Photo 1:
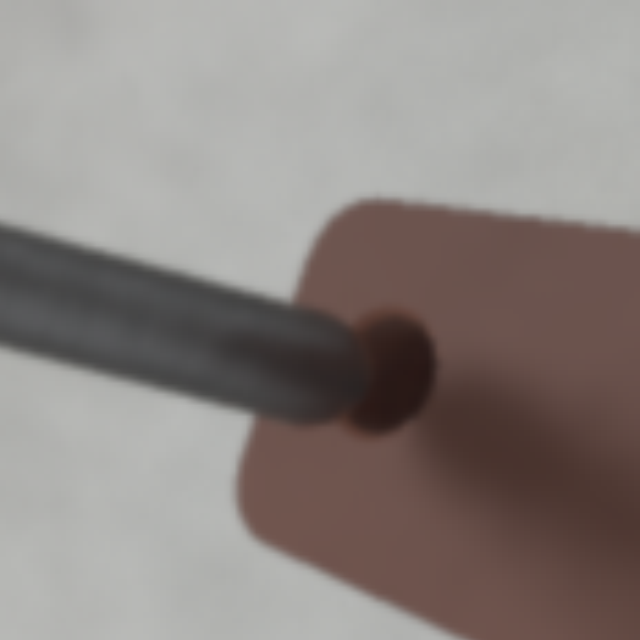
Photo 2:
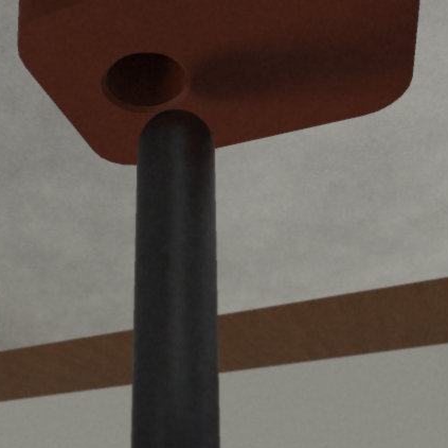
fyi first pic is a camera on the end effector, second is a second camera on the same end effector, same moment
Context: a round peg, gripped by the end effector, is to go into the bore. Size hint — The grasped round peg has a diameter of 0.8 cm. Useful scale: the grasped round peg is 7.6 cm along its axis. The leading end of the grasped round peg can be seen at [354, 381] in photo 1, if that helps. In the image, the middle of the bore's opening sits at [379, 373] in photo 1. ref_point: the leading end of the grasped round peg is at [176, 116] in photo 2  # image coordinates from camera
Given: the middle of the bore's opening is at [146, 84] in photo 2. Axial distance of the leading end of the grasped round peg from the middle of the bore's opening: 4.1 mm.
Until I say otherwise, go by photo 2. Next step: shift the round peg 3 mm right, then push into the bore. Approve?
Not yet. That move goes the wrong way. Tilt the round peg's back end 3 degrees right, pivoting on its tip. Move the round peg 3 mm left. Then push it straight in.
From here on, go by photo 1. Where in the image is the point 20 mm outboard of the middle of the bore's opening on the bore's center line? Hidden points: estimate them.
[127, 300]
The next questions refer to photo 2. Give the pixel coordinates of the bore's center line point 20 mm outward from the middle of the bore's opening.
[153, 257]
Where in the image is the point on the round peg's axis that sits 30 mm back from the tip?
[175, 402]
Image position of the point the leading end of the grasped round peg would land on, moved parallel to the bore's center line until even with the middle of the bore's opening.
[174, 84]
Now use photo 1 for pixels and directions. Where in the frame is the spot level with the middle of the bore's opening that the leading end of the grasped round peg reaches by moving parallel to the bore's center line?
[405, 395]
